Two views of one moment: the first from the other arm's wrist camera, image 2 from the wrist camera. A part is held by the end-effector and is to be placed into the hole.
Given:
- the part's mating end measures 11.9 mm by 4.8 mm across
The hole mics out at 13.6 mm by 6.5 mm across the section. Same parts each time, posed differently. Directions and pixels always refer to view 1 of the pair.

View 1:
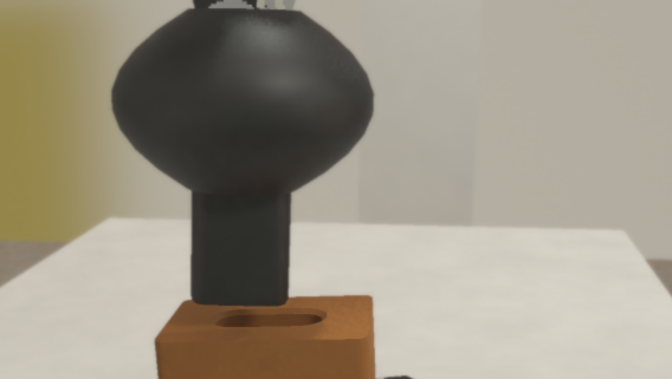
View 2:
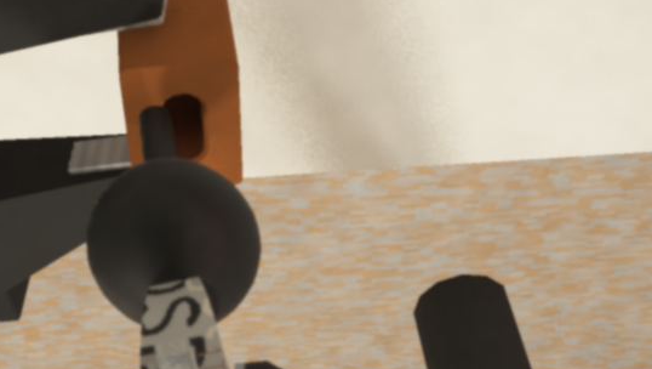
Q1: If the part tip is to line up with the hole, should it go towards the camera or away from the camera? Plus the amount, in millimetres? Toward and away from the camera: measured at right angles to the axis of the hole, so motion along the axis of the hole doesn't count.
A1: away, 3 mm
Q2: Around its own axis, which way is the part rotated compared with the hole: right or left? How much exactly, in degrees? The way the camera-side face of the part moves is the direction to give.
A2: right, 7°
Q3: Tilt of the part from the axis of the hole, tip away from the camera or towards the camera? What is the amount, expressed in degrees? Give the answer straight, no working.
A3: towards, 1°
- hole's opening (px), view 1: (268, 317)
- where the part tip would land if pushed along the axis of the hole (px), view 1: (241, 327)
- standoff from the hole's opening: 3 mm

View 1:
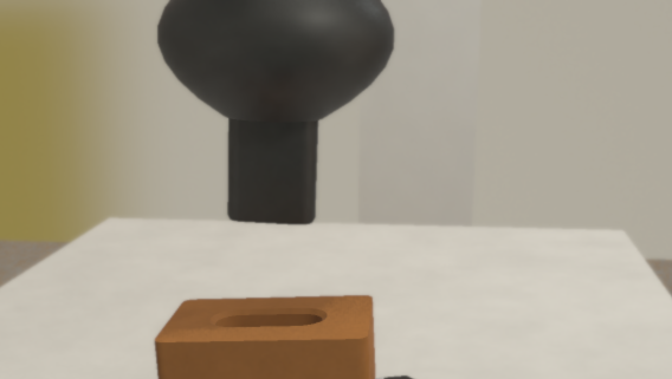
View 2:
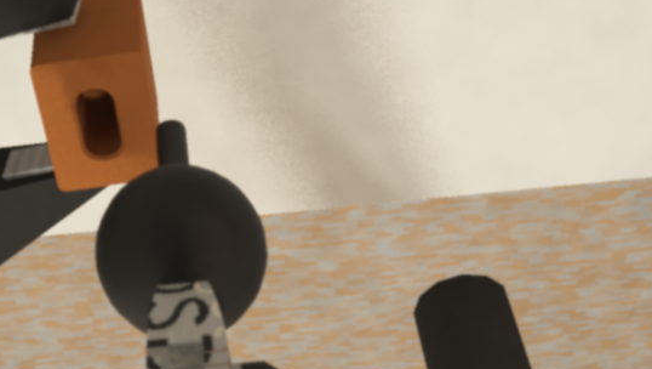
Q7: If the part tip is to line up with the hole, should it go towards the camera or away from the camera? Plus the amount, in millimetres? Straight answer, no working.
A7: towards, 12 mm
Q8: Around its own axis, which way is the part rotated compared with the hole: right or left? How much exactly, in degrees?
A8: left, 2°
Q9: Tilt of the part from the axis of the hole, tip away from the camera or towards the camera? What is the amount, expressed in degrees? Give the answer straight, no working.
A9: away, 1°
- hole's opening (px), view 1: (268, 317)
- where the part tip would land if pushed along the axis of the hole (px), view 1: (275, 291)
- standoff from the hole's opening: 10 mm

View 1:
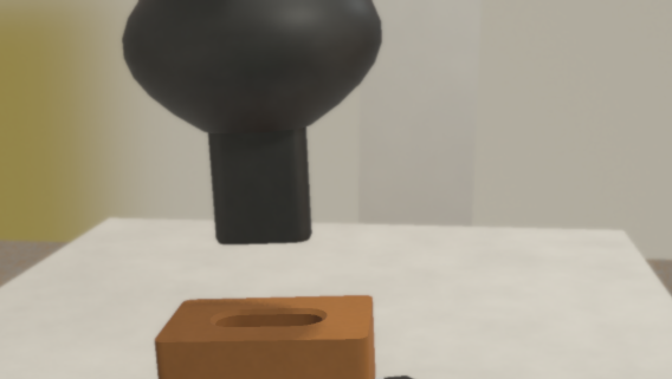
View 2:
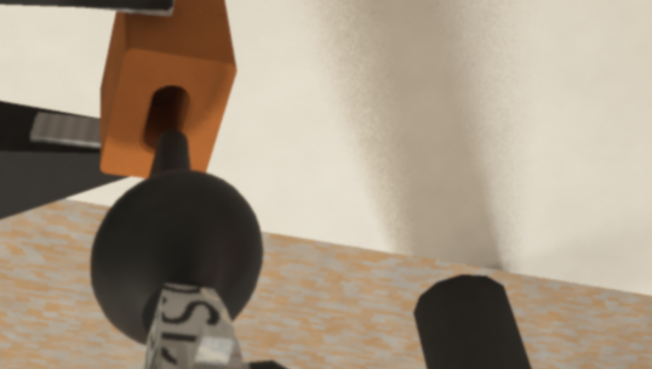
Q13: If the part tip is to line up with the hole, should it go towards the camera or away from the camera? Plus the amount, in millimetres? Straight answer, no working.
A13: 0 mm
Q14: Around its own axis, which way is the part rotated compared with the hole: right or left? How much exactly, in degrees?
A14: 0°
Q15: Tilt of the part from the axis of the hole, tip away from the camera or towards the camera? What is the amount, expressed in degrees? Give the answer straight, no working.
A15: 0°
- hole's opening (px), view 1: (268, 317)
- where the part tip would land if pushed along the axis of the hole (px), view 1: (269, 317)
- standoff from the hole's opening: 10 mm

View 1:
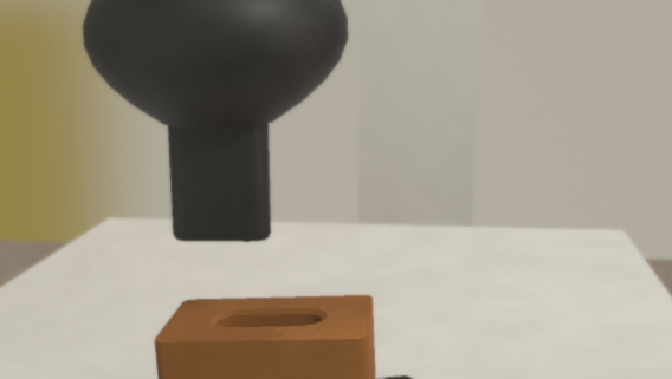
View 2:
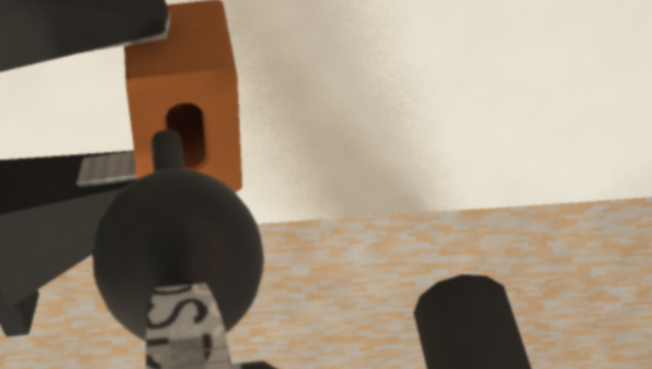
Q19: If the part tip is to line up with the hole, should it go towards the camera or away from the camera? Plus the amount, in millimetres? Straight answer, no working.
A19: away, 3 mm
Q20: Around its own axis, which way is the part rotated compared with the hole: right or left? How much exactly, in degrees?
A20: 0°
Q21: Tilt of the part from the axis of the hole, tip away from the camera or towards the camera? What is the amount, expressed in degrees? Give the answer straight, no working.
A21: 0°
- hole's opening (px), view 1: (268, 317)
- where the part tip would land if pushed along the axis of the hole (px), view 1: (228, 326)
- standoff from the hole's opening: 11 mm

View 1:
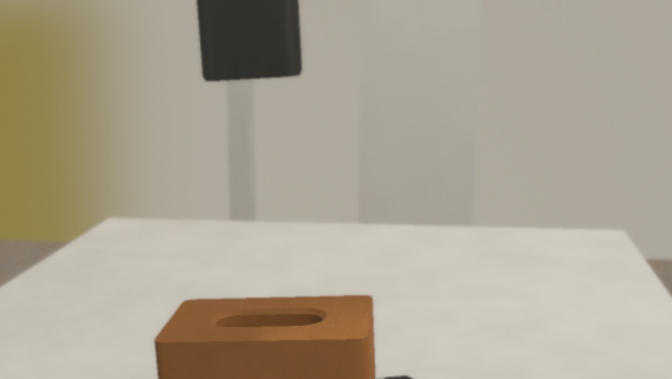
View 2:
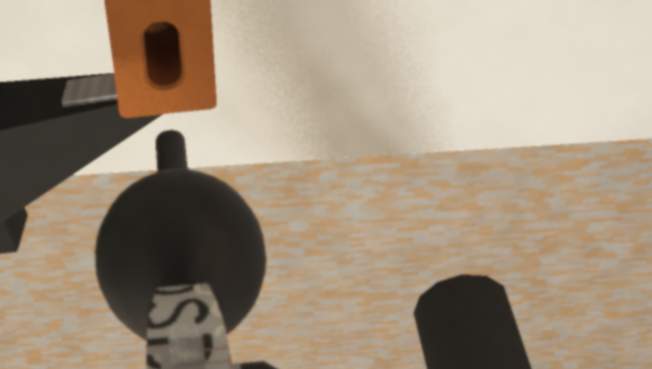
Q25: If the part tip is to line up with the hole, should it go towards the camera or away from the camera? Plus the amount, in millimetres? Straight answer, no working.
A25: 0 mm
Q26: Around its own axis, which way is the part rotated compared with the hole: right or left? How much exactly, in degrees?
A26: 0°
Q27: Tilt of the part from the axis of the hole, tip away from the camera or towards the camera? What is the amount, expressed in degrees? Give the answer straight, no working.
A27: 0°
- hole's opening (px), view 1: (268, 317)
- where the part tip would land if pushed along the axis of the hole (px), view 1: (268, 317)
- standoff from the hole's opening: 30 mm

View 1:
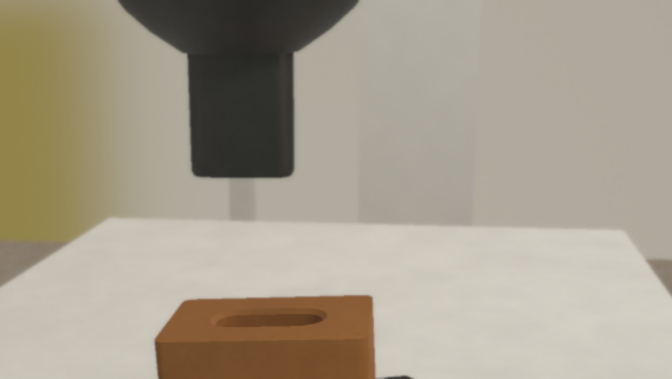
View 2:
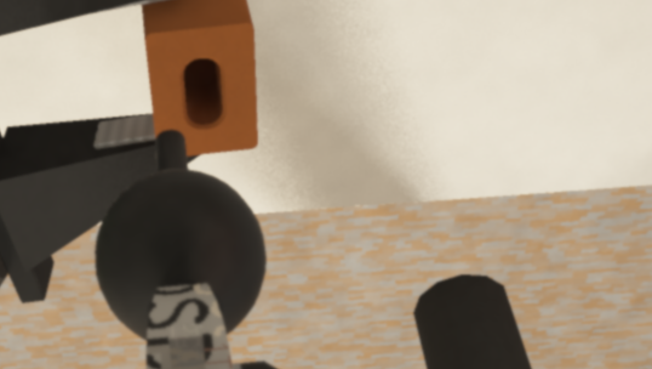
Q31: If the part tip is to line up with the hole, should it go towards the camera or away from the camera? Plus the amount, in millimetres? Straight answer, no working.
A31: away, 7 mm
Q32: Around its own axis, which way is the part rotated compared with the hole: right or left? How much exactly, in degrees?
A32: 0°
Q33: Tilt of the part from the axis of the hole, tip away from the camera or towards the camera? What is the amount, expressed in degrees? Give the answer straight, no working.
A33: away, 1°
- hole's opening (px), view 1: (268, 317)
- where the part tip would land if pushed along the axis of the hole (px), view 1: (254, 334)
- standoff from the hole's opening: 19 mm
